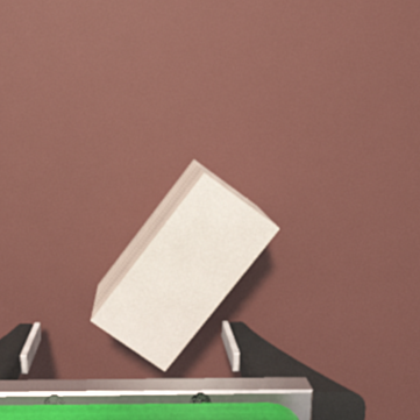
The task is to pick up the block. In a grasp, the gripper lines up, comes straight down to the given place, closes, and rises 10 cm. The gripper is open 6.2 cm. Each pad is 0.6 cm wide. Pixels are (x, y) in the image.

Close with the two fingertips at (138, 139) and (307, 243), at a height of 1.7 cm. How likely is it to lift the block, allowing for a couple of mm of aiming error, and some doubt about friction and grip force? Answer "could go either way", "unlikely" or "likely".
likely
